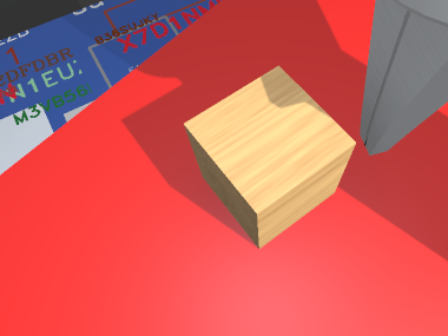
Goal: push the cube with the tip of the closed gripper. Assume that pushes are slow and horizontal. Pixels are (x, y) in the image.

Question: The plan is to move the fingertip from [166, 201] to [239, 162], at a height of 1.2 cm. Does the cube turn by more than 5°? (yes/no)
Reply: yes
